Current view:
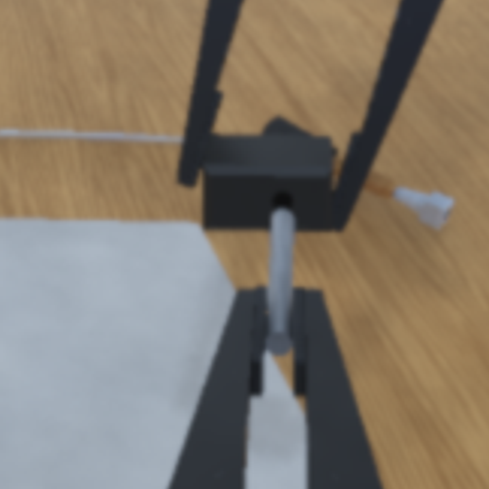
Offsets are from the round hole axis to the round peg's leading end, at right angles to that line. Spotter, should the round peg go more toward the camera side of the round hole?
No
